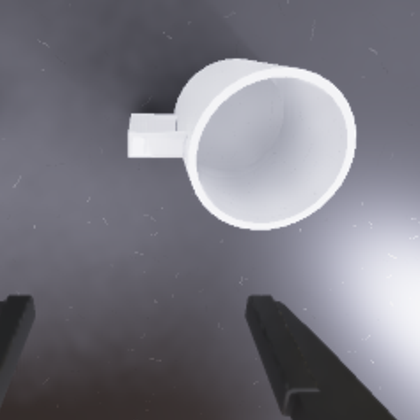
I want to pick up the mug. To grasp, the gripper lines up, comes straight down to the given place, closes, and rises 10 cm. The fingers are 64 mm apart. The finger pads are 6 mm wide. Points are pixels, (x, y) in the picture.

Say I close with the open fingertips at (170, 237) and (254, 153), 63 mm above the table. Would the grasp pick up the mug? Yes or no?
Yes
